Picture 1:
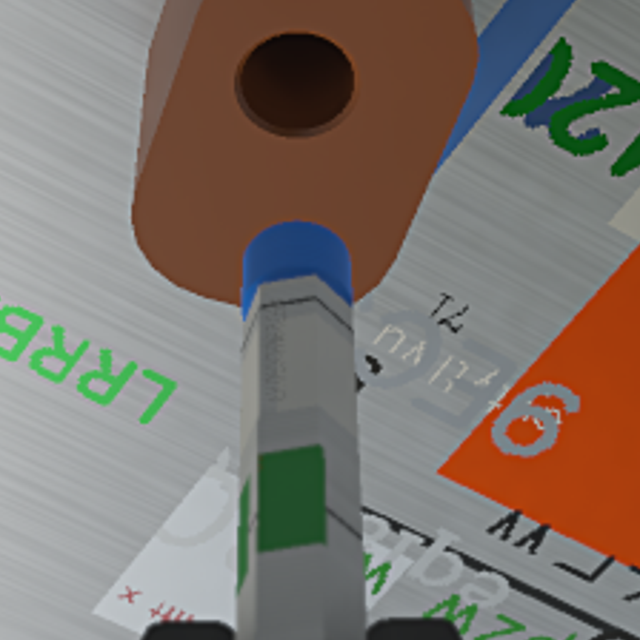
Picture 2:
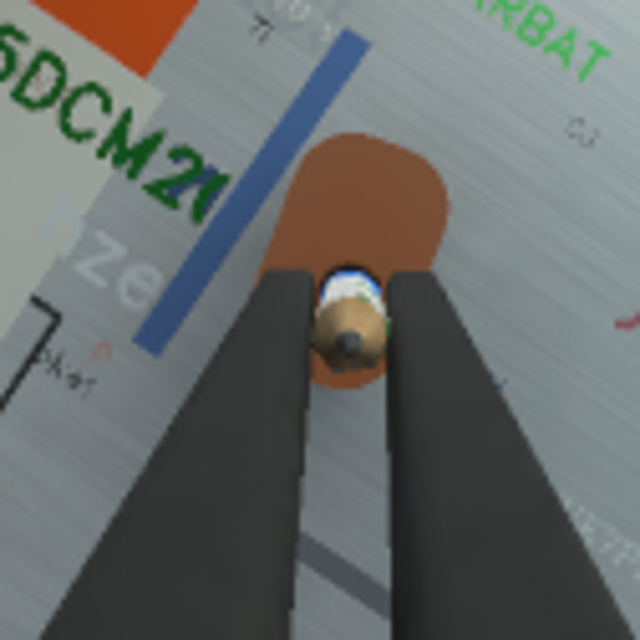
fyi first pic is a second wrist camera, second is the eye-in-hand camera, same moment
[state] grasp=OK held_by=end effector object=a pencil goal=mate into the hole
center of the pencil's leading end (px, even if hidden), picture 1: (296, 258)
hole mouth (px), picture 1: (297, 84)
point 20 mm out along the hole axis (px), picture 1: (298, 200)
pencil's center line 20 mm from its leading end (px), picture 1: (298, 405)
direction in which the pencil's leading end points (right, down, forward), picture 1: [-0.01, -0.55, 0.84]
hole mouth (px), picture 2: (348, 298)
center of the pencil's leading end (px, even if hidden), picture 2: (350, 301)
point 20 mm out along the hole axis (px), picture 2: (348, 303)
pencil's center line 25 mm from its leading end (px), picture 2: (349, 310)
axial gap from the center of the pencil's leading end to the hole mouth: 28.0 mm
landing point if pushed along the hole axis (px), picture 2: (350, 294)
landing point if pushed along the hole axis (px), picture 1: (295, 91)
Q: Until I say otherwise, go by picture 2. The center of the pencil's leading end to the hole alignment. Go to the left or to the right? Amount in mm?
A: 0.2 mm left
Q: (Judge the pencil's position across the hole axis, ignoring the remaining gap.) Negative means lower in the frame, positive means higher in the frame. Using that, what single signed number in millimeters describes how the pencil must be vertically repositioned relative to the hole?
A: -0.7 mm
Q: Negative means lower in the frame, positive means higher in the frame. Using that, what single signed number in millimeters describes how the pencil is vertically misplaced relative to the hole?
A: +0.7 mm
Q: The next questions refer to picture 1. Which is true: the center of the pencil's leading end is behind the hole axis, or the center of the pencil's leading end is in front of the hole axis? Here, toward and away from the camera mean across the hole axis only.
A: behind
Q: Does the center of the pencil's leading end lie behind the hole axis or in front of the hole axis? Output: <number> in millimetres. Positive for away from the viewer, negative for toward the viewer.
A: 0.7
